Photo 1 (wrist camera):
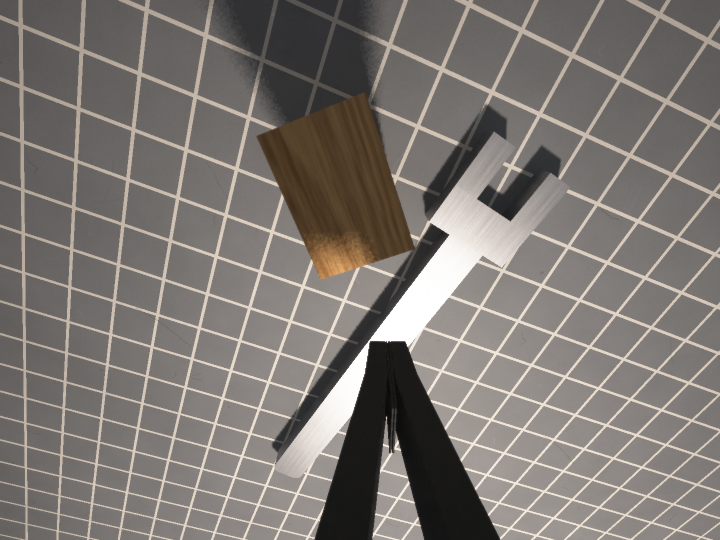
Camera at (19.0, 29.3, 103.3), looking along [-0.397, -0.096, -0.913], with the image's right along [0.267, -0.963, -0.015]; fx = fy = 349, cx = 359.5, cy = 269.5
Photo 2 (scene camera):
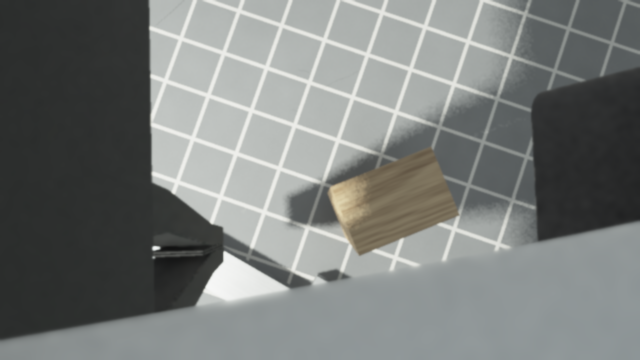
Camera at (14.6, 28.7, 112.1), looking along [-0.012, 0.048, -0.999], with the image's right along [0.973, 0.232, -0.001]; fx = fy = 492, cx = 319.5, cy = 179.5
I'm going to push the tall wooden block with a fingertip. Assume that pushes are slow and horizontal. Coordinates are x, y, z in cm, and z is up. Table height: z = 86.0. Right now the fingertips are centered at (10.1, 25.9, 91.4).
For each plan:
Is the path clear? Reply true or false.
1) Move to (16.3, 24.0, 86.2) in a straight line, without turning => false
